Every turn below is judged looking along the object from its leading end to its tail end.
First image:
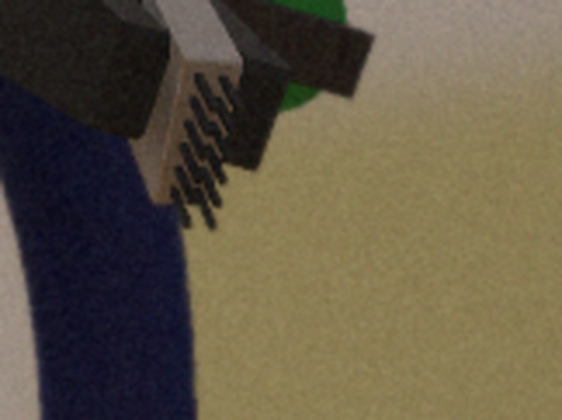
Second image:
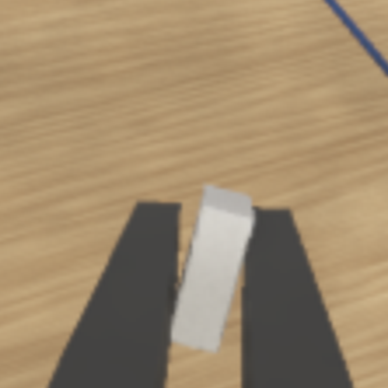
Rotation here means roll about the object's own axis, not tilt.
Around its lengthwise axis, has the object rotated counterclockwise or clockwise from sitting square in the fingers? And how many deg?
counterclockwise, 12 degrees
